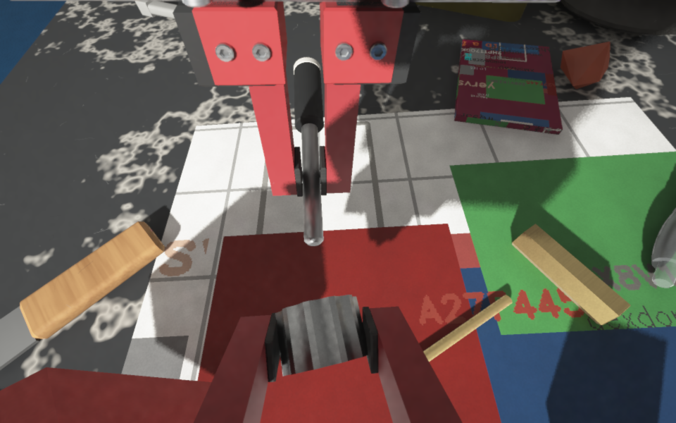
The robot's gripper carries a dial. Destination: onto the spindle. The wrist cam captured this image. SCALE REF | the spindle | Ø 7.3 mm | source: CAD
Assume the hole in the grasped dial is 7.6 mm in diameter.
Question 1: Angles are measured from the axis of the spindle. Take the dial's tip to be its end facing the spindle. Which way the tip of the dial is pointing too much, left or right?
It points too much to the left.

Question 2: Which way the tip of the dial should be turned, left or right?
It should be turned to the right.

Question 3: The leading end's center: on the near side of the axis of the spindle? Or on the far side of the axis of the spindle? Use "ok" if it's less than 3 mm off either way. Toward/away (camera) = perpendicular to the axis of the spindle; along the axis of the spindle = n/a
near side

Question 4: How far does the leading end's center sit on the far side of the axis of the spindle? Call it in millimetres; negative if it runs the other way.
-8.3

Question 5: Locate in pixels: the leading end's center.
(316, 305)

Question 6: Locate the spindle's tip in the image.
(313, 244)

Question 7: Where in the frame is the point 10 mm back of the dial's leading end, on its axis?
(322, 339)

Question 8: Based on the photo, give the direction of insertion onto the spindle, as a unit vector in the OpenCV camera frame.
[-0.07, -0.91, 0.41]

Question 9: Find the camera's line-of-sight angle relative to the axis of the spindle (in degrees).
71

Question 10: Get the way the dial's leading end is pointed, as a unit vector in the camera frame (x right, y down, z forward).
[-0.21, -0.89, 0.41]

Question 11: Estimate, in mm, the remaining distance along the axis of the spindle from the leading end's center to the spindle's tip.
23.3 mm

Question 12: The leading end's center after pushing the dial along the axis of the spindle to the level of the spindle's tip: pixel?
(313, 236)

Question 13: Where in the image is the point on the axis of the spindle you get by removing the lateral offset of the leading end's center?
(316, 309)
